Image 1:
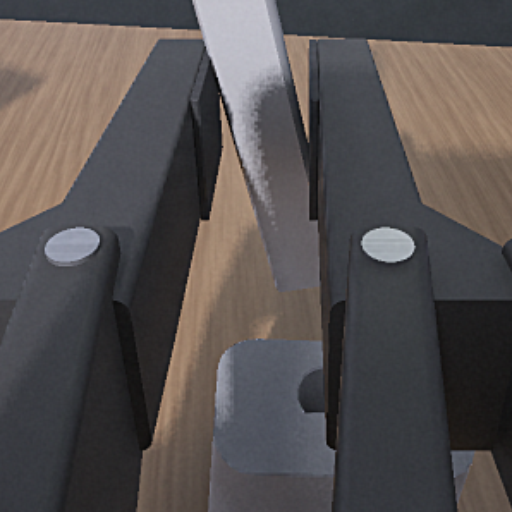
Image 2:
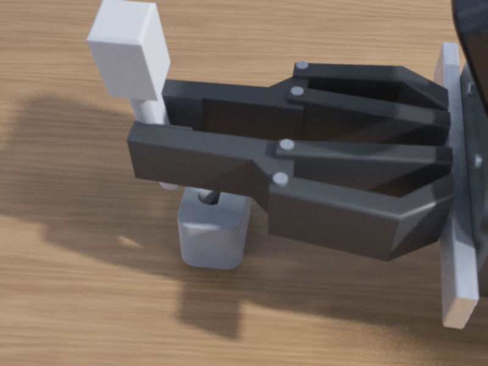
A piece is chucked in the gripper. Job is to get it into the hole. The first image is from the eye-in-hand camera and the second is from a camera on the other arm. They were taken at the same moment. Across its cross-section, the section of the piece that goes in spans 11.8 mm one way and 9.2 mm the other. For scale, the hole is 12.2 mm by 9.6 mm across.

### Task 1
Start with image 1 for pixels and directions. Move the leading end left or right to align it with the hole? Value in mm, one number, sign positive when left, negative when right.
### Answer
-8.1
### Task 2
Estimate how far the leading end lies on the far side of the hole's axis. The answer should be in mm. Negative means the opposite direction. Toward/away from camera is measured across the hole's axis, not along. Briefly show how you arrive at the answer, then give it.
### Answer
Image 1: leading end at (305, 275), hole at (332, 394)
Image 2: leading end at (172, 177), hole at (211, 194)
Let g be the gap along the axis, d the offset away from image 1's camera, and s the offset to the right in image 1
s ≈ -8.1 mm
In image 1 it looks 18.8 mm out along the axis: 0.64 g + 0.77 d + 0.04 s = 18.8
In image 2 it looks -16.0 mm across the axis (right is positive): -0.92 d + 0.39 s = -16.0
Solving: g = 13.1 mm, d = 14.0 mm
Final answer: +14.0
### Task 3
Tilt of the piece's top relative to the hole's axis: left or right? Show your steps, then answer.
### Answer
Leading end at (305, 275)
50 mm back along its center line: (240, 22)
If it were straight, that would be at (341, 19)
The difference has a component of 99.5 px left
At about 6.7 px/mm, that's 99.5 / 6.7 = 14.9 mm
Its top leans asin(14.9 / 50) = 17° that way, so its leading end points right
Final answer: left
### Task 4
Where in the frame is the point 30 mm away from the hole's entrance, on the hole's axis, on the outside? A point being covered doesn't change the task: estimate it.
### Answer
(357, 262)
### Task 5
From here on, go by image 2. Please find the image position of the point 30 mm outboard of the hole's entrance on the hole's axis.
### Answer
(208, 141)
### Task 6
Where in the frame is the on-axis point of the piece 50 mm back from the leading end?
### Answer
(148, 104)
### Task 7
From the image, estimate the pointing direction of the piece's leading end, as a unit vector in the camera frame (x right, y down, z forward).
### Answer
[0.06, 0.50, 0.86]
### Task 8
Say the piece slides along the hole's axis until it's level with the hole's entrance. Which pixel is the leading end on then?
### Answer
(175, 199)
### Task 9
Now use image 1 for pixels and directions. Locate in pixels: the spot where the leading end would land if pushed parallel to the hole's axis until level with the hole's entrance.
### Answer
(298, 327)
